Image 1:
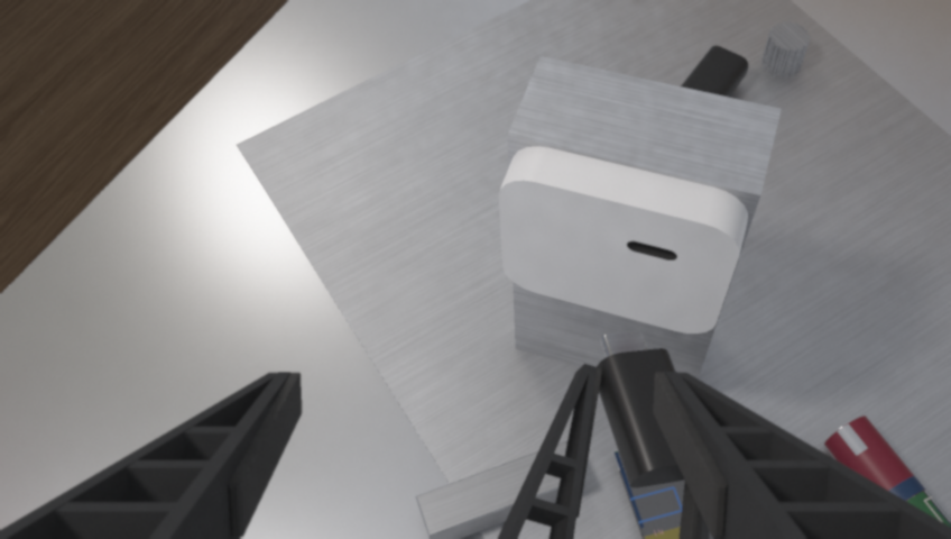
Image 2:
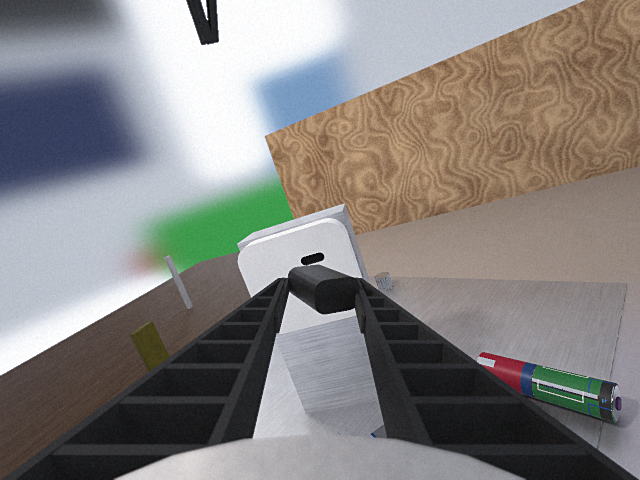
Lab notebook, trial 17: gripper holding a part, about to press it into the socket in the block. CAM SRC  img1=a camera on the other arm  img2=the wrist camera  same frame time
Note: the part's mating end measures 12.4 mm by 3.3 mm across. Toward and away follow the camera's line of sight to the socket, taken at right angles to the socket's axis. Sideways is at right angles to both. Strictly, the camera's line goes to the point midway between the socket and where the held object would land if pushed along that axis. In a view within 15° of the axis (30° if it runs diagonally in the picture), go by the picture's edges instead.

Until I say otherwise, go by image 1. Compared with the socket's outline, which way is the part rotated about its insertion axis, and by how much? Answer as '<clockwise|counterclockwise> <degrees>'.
clockwise 19

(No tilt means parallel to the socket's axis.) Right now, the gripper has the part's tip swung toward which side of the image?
Left

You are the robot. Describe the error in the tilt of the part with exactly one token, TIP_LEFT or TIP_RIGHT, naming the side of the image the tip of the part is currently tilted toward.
TIP_LEFT

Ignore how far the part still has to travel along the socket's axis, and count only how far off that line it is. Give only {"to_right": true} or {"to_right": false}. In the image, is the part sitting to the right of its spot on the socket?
{"to_right": false}

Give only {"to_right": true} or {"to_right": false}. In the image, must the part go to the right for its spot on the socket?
{"to_right": true}

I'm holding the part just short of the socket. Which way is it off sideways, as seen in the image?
Left.
